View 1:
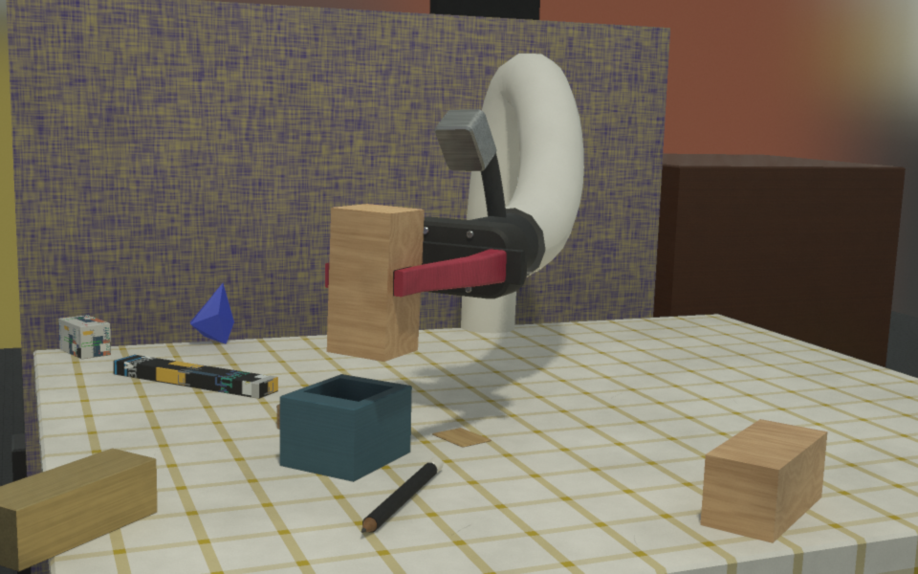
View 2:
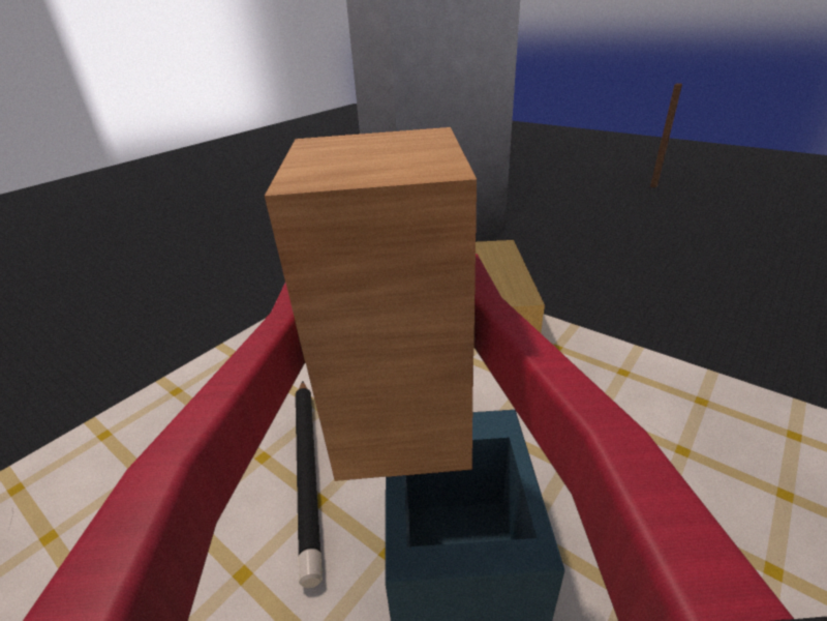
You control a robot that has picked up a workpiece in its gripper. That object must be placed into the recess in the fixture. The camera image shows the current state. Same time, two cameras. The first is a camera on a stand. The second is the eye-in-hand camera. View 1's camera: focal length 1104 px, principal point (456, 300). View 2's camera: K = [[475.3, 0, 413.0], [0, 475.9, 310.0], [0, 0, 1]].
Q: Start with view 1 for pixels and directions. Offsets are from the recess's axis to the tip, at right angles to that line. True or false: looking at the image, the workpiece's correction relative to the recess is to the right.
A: False
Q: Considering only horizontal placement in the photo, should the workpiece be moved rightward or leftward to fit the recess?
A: It should be moved leftward.
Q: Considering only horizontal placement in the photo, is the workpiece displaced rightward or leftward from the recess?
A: It's displaced rightward.
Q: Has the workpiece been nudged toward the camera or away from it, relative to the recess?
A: Toward it
